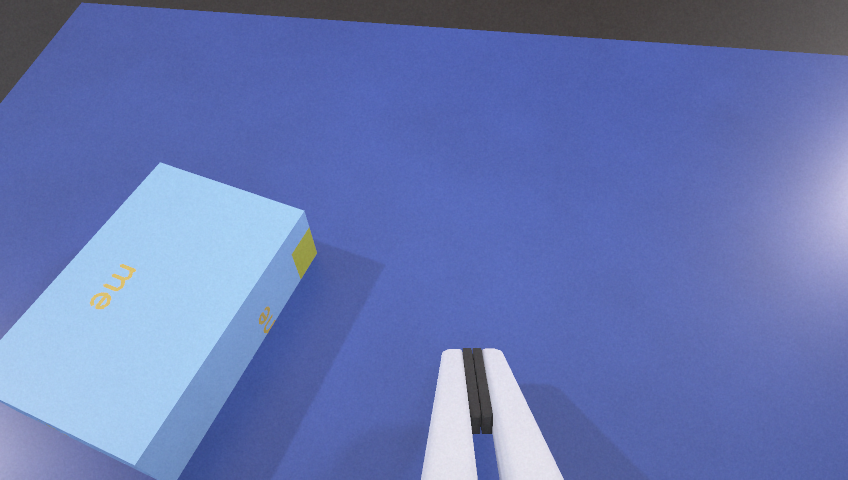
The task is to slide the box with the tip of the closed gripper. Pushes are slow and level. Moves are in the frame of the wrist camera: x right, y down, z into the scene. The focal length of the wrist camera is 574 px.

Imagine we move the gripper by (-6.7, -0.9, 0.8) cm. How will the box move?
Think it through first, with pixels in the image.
The push goes from (471, 355) to (211, 313).
In the image, it goes mostly left.
The center of mass is at (165, 308). Projected to the push's height, it's at (161, 303).
The push's line passes through the center of mass.
Pushing left, through the center of mass, slides it with almost no turn.
Answer: It slides along with almost no turn.

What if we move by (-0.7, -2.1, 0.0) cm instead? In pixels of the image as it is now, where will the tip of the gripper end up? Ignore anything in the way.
(444, 271)
